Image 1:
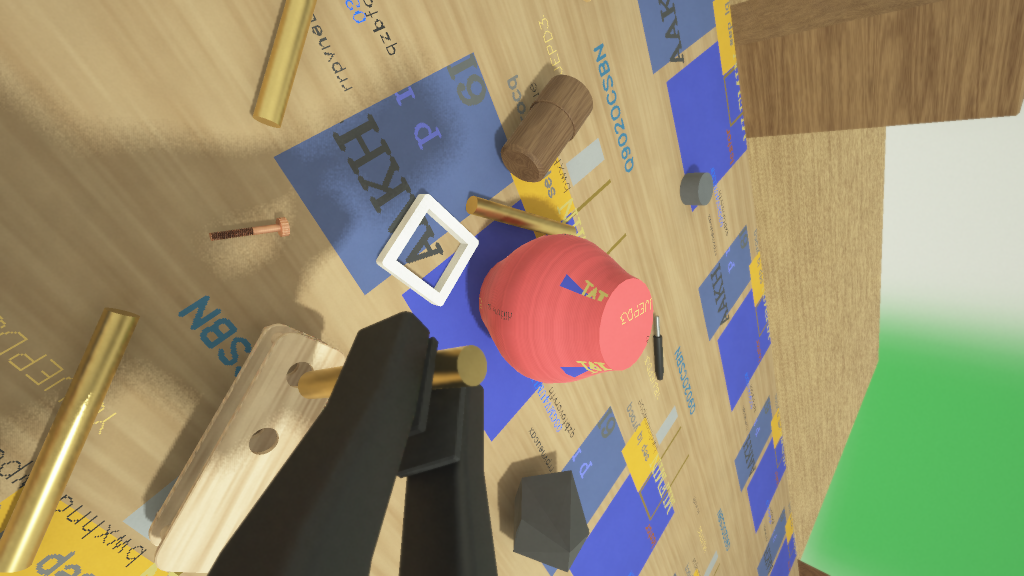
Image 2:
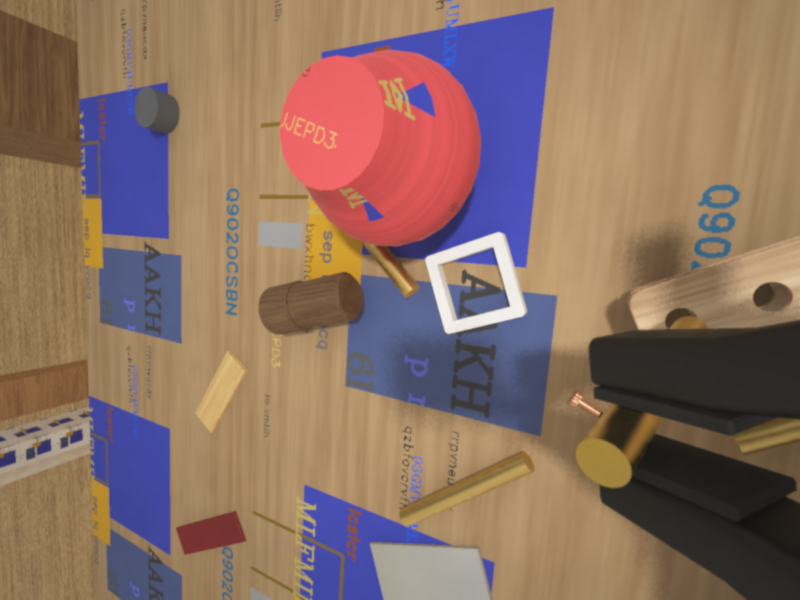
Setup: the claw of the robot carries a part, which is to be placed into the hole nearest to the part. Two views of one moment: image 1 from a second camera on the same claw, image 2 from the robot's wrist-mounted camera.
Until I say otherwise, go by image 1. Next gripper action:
Swing the part's tail end 8° to the left and 18° toward the bottom of the picture, pivoting on its tip. Shift the part 0.9 mm to the right and 0.6 mm toward the bottom of the picture. Then slide it straight in.
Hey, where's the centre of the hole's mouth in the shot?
(300,374)
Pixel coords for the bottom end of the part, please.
(311,384)
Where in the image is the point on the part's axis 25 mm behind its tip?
(350,380)
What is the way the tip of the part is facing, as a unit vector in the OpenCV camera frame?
[-0.74, 0.19, 0.65]
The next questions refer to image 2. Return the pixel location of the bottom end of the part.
(689,330)
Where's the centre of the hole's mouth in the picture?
(681,321)
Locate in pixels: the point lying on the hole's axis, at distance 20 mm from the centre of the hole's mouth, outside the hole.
(692,330)
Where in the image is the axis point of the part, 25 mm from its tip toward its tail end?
(671,358)
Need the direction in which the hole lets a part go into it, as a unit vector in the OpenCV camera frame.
[0.46, -0.08, 0.88]
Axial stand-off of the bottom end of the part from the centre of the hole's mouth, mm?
13.4 mm
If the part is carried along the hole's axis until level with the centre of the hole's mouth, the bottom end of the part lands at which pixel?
(682,324)
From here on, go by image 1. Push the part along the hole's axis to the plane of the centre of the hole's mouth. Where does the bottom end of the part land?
(297,374)
